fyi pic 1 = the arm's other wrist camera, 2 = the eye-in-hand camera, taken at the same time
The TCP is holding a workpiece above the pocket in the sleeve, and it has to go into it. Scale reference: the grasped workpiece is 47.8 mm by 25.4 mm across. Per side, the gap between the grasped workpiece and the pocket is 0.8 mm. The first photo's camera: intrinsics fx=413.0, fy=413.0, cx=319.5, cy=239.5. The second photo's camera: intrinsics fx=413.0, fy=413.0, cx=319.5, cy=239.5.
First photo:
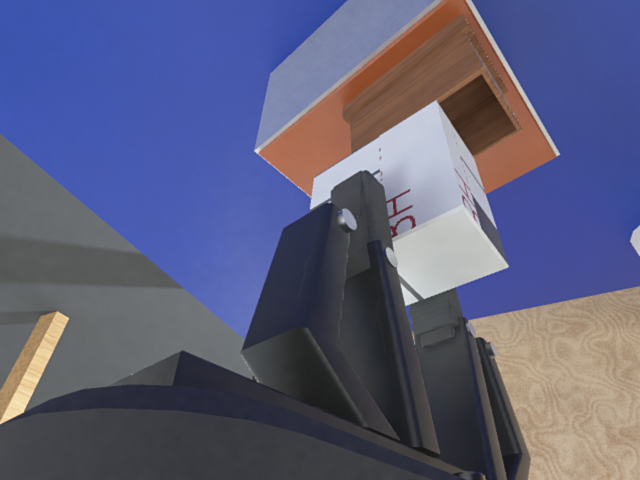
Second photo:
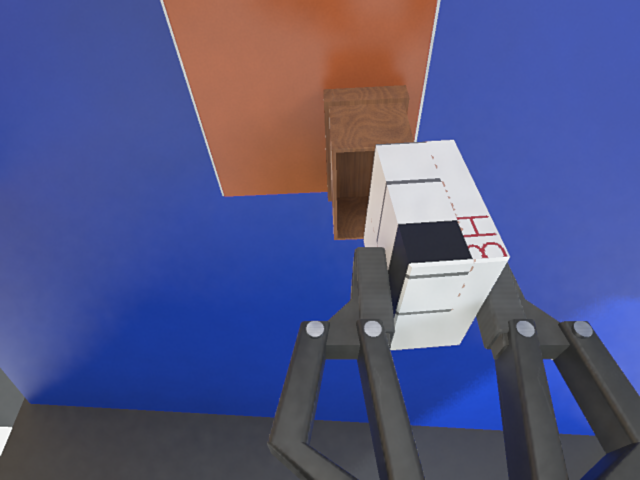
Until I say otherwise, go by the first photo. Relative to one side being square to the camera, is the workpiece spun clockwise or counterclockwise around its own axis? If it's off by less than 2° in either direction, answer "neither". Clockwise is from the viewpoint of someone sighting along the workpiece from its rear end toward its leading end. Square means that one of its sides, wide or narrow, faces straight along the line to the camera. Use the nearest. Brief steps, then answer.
Across its leading end, its midline runs from (337, 197) to (453, 130)
Square to the camera, that would run from (324, 173) to (461, 158)
So it's rolled about 29° counterclockwise
Final answer: Counterclockwise
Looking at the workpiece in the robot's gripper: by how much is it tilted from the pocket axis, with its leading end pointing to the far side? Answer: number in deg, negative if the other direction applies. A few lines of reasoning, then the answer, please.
If it were straight, the workpiece would be seen about 39° from end-on
It's seen about 36° from end-on
Its rear end leans 39 - 36 = 3° to the near side, so its leading end points to the far side
Final answer: 3
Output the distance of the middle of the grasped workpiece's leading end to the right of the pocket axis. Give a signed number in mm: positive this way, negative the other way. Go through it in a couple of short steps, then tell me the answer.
Leading end at (390, 166), pocket at (434, 144)
Gap along the axis ≈ 11.5 mm
Pushed straight in, it lands at (387, 146)
Its miss has a component of 46.0 px left
Scale that way ≈ 2.86 px/mm
Offset = 46.0 / 2.86 = 16.1 mm
Final answer: -16.1
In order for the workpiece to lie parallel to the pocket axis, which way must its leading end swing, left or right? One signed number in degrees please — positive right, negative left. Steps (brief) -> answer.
Leading end at (390, 166)
30 mm back along its center line: (395, 226)
If it were straight, that would be at (400, 229)
The difference has a component of 3.9 px left
At about 3.44 px/mm, that's 3.9 / 3.44 = 1.1 mm
Its rear end leans asin(1.1 / 30) = 2° that way, so its leading end points right
Final answer: -2
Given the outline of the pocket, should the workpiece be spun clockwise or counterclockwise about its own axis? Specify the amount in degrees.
2° counterclockwise
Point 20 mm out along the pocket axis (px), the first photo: (444, 180)
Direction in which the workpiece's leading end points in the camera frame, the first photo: [0.07, -0.71, 0.70]
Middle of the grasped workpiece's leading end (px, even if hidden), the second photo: (403, 194)
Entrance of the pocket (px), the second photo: (369, 198)
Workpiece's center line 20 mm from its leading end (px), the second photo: (415, 236)
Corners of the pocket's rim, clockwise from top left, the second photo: (335, 152), (410, 149), (396, 235), (337, 238)
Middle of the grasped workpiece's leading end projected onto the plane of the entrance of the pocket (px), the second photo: (398, 173)
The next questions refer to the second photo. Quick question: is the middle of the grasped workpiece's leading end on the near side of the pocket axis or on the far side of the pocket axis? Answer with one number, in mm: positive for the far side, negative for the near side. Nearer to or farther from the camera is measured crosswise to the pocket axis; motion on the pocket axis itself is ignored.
-10.8
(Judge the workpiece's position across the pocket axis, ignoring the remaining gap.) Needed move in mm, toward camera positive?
-10.8 mm
